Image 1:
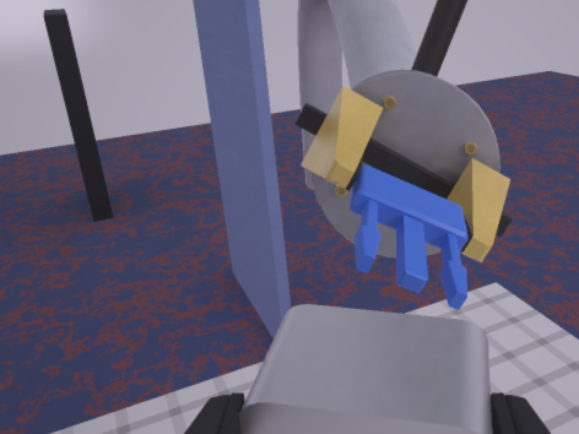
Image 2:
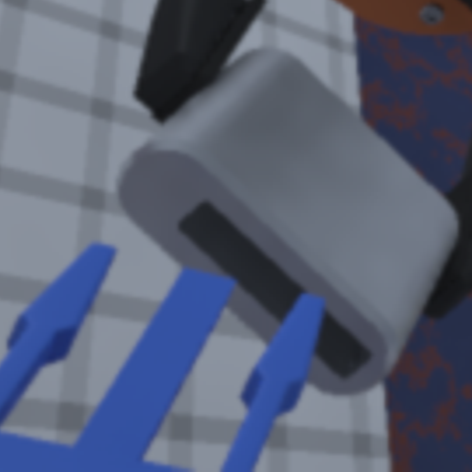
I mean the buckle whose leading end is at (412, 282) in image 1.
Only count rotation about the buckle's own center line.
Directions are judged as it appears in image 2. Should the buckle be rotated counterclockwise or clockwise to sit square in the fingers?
Counterclockwise
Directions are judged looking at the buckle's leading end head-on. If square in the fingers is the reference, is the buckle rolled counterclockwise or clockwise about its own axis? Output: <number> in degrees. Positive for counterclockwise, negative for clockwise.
3
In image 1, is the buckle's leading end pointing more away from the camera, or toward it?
Toward
